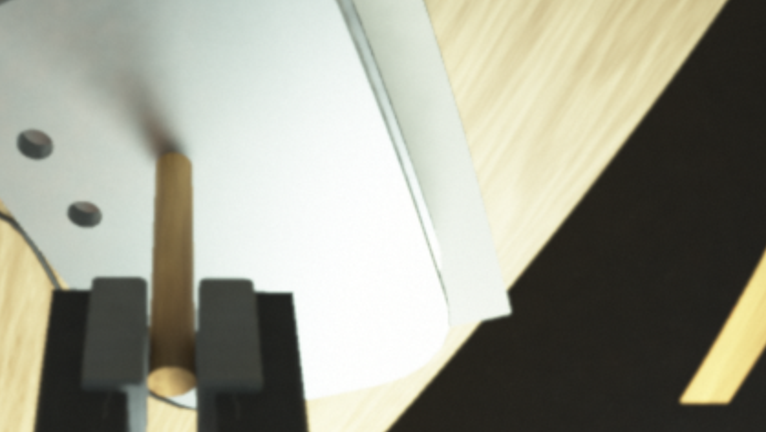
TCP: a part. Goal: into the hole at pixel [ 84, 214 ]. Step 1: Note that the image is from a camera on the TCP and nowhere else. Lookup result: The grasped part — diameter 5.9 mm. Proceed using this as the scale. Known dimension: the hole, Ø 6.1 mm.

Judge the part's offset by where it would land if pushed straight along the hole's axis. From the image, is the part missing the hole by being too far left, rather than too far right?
No
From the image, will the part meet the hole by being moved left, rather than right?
Yes
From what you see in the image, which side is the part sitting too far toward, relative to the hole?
The right
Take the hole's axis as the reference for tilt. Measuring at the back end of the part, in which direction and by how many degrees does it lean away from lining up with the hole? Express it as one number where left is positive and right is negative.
-5°
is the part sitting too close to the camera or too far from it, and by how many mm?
too close to the camera, 14 mm
